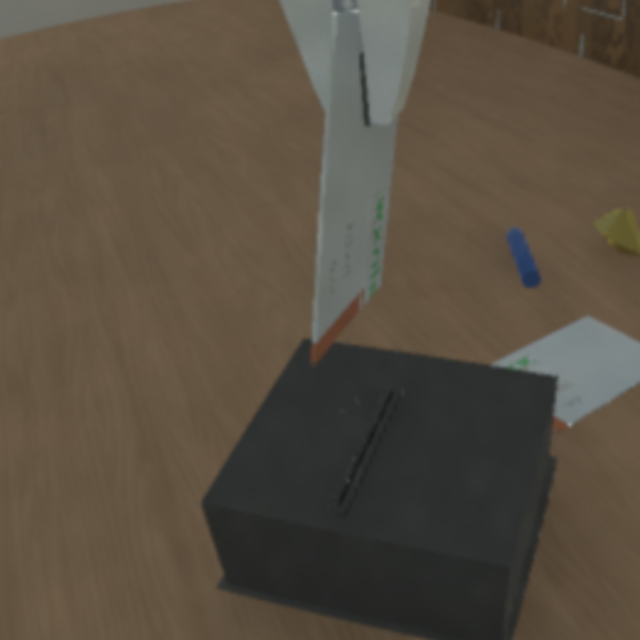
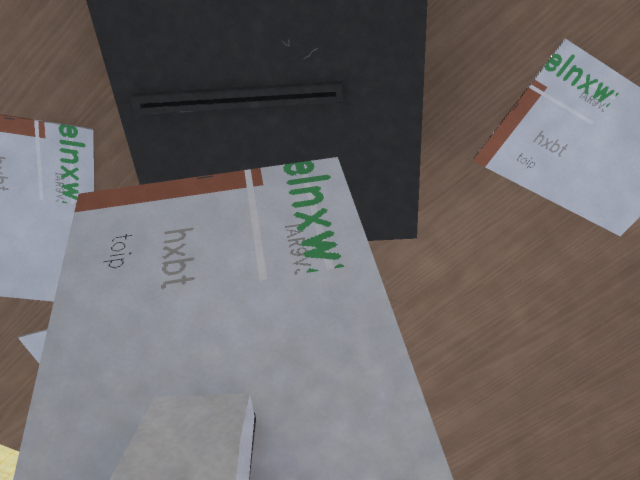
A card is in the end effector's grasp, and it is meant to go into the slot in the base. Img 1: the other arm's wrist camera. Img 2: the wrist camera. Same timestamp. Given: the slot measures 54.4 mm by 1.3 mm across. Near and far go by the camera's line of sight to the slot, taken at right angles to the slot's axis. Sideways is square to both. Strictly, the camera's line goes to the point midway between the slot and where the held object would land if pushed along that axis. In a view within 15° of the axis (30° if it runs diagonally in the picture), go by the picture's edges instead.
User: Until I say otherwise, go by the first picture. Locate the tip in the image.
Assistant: (349, 321)
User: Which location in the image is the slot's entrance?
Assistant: (367, 443)
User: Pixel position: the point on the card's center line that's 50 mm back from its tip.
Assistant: (363, 146)
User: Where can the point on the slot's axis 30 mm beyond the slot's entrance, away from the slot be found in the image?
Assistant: (360, 367)
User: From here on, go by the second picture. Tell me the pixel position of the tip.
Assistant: (211, 176)
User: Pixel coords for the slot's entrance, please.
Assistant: (237, 100)
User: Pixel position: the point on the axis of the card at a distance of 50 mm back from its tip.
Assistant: (222, 370)
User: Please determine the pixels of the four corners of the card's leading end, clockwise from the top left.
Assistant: (85, 192), (331, 157), (331, 160), (87, 195)
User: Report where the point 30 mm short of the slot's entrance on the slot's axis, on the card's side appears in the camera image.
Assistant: (222, 150)
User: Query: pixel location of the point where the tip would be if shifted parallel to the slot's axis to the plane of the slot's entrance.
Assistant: (236, 92)
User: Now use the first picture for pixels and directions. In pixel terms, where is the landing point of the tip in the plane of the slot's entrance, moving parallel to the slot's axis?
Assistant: (361, 441)
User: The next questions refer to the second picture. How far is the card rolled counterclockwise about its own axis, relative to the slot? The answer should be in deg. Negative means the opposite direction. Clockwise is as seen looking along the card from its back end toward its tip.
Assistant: 0
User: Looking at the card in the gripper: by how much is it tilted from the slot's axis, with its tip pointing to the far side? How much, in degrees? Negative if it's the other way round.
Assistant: -1
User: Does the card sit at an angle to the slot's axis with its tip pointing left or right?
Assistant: Left
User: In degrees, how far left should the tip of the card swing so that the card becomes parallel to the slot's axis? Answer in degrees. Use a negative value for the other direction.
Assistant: -11
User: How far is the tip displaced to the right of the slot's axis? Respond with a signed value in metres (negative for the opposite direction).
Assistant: -0.001
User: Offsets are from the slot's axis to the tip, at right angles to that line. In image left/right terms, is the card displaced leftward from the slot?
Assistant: Yes
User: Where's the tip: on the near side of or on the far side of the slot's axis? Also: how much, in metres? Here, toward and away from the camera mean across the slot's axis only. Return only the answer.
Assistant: Near side, 0.002 m
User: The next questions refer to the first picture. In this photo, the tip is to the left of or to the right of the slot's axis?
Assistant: Left
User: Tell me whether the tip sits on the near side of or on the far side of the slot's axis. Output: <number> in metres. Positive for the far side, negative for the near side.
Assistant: 0.001
